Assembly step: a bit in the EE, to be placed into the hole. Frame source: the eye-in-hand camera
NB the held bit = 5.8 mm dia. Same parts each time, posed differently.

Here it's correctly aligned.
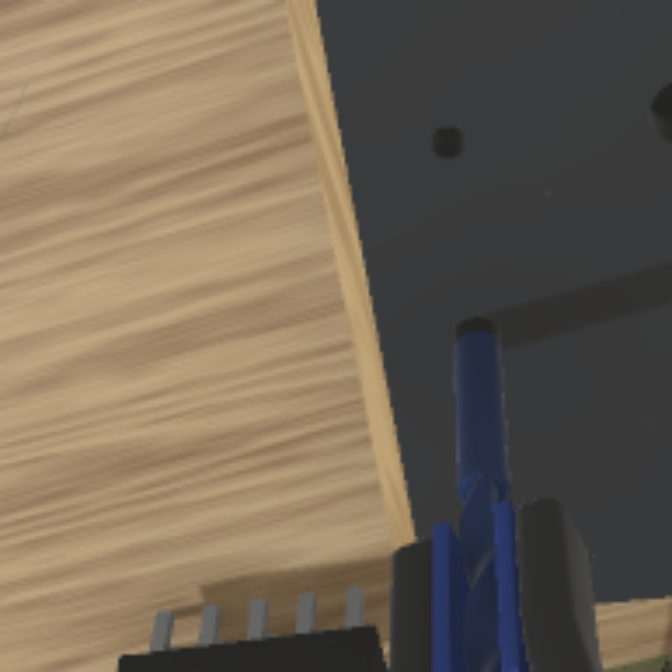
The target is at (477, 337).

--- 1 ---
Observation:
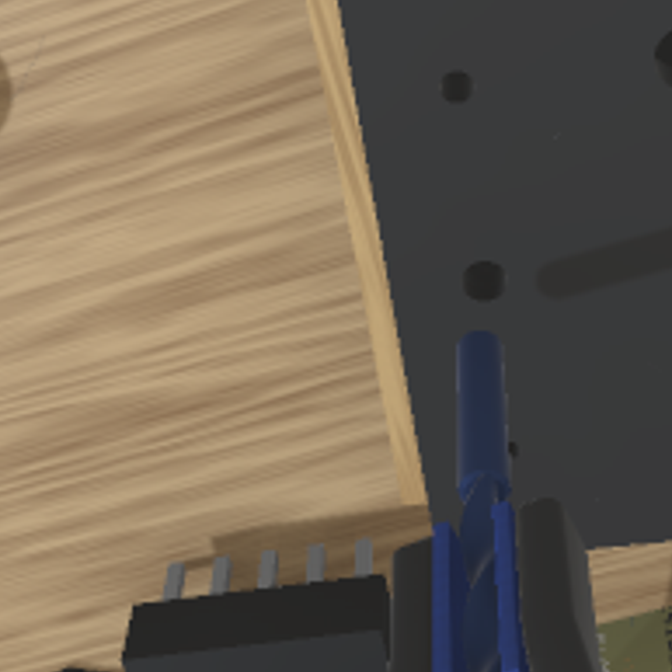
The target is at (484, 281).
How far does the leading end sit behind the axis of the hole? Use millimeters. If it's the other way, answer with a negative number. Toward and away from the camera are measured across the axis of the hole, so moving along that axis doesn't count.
3.2
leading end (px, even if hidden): (479, 347)
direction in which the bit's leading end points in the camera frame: [0.02, -0.53, 0.85]

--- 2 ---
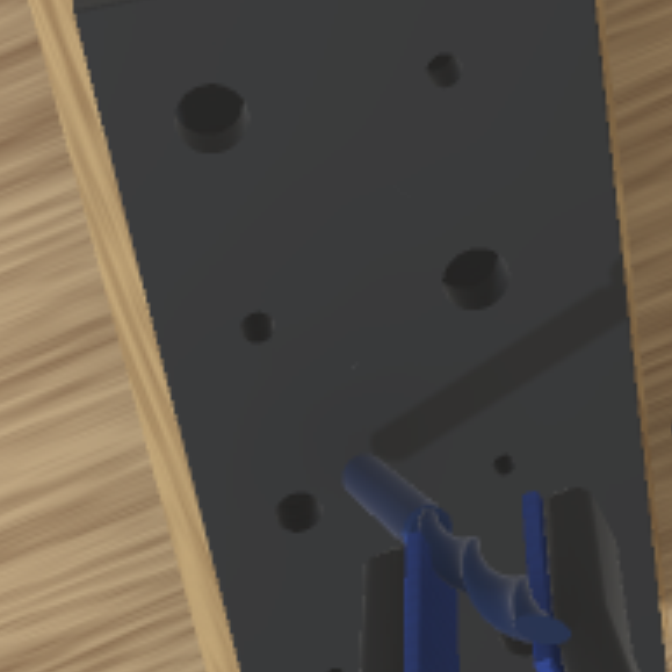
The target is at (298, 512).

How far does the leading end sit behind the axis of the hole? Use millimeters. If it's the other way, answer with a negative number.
-5.5
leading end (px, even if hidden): (363, 475)
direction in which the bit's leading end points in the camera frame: [-0.28, -0.10, 0.96]

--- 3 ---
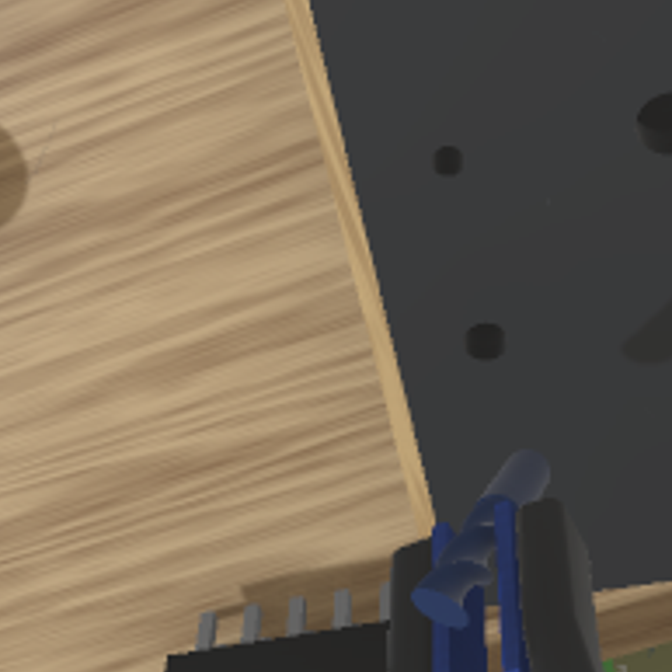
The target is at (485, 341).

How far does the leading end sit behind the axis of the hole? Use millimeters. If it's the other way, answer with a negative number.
8.5
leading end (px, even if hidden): (528, 470)
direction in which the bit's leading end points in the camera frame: [0.21, -0.08, 0.98]

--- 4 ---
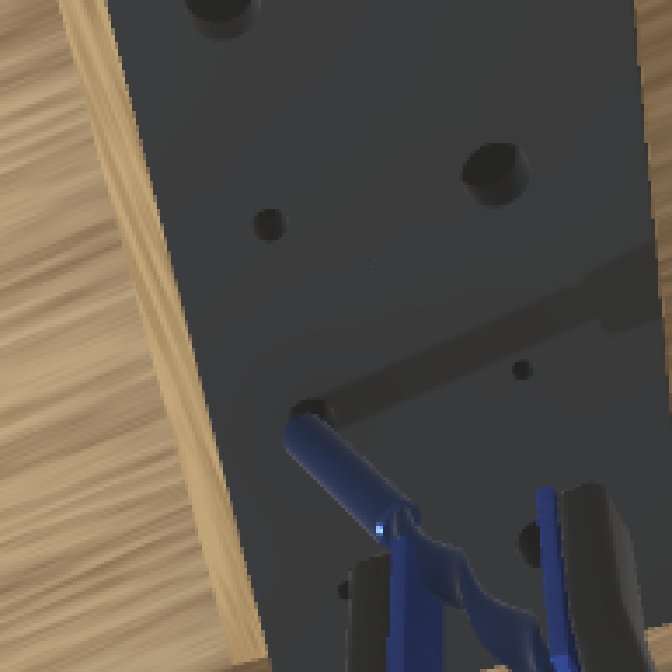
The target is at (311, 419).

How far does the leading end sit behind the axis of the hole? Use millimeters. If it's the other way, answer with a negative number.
0.4
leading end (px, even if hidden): (302, 433)
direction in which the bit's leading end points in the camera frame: [-0.44, -0.29, 0.85]

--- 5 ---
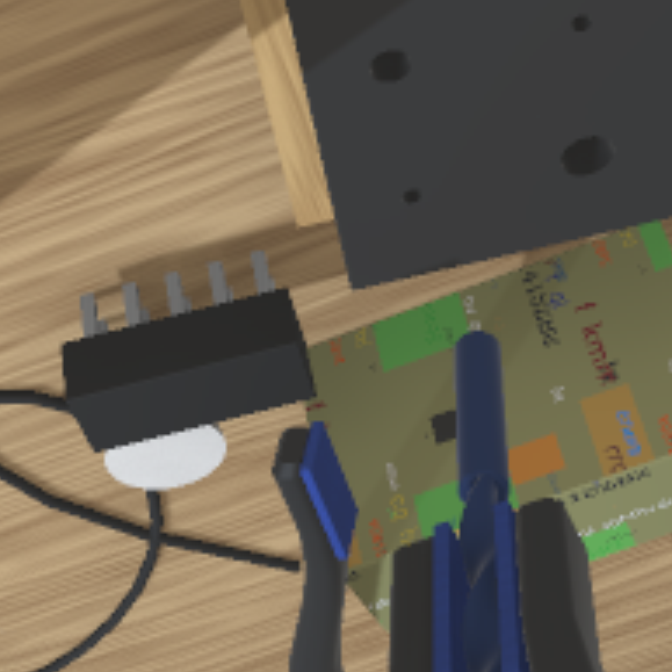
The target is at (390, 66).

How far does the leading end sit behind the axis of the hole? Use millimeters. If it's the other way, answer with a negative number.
4.2
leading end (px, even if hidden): (477, 347)
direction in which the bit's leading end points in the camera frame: [0.02, -0.53, 0.85]

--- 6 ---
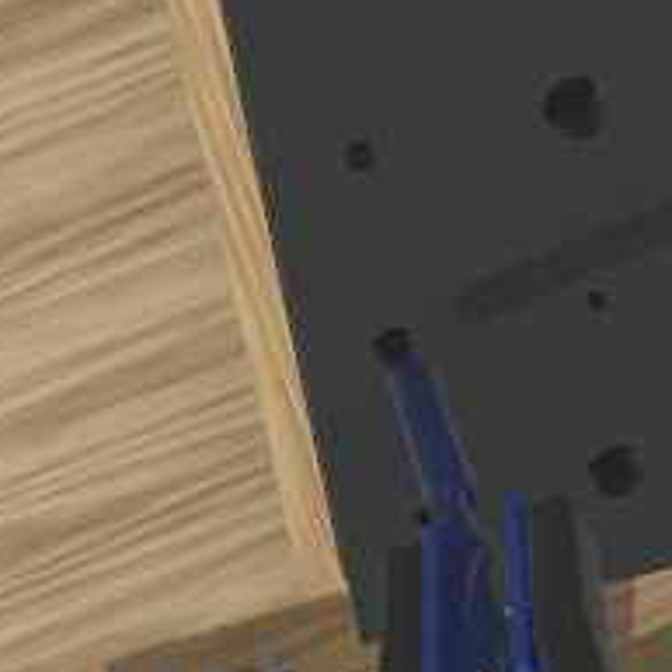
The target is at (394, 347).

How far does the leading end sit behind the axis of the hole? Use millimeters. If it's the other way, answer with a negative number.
-1.5
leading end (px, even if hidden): (412, 375)
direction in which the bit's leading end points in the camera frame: [-0.15, -0.45, 0.88]

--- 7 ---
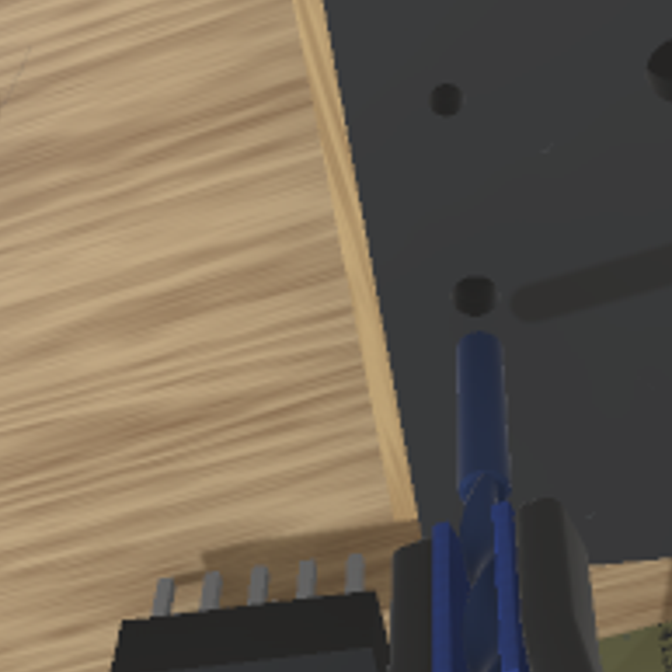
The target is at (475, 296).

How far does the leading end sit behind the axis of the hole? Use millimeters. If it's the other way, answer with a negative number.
3.4
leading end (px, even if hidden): (479, 348)
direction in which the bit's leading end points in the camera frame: [0.02, -0.52, 0.85]
